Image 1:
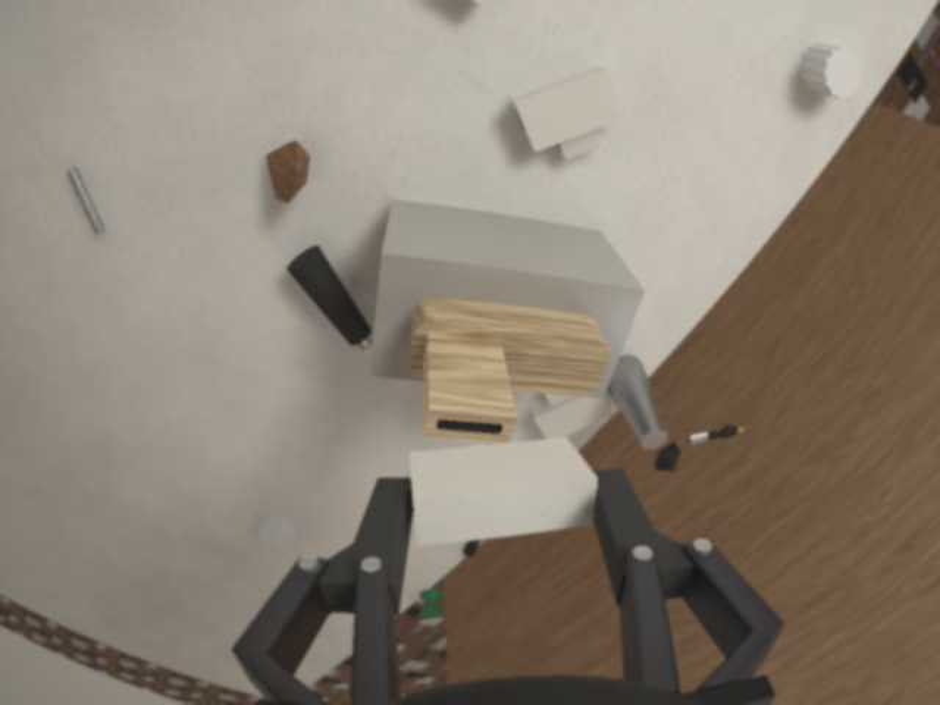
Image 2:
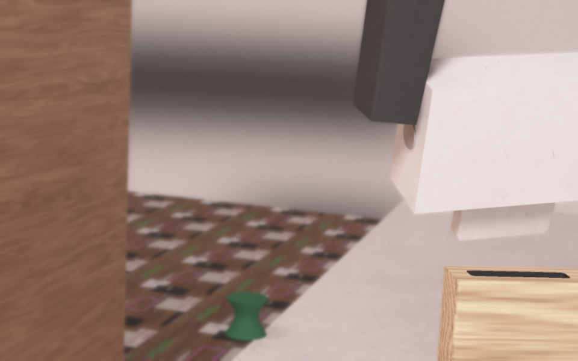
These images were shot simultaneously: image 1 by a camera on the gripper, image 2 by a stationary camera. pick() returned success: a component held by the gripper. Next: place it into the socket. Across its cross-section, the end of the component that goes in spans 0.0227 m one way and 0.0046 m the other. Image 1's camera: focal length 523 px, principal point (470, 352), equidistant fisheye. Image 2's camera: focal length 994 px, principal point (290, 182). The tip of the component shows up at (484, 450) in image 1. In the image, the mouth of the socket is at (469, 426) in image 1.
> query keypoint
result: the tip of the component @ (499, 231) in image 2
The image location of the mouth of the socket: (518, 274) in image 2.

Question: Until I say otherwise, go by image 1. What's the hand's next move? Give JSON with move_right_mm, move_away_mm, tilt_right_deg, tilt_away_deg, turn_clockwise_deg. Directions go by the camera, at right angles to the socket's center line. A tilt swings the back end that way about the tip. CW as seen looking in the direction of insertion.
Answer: {"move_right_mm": -3.9, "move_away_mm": -2.9, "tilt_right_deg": -6, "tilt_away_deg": 19, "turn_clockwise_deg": 10}
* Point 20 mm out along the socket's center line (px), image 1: (474, 469)
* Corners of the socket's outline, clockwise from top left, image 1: (437, 418), (503, 424), (500, 434), (435, 429)
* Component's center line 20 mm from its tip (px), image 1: (495, 479)
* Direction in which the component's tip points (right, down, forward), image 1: [-0.14, -0.26, 0.96]
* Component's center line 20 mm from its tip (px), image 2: (515, 153)
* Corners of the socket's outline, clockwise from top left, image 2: (465, 270), (563, 272), (571, 278), (471, 275)
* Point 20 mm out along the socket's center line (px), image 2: (526, 186)
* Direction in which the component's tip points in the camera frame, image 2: [-0.07, 0.86, 0.50]
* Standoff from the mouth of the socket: 9.2 mm
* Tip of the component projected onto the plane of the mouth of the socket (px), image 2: (496, 271)
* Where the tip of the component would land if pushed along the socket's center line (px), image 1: (481, 431)
